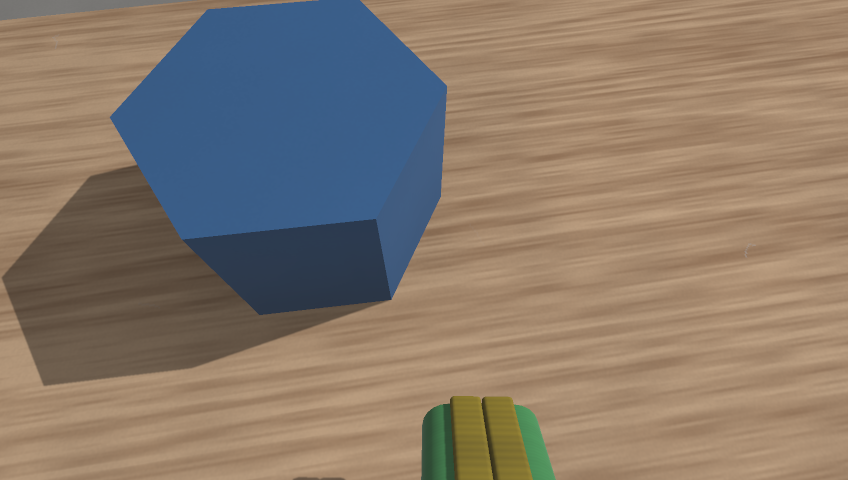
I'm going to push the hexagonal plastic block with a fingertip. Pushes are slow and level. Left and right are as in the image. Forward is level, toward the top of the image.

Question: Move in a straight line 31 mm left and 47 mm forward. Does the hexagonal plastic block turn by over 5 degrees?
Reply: No
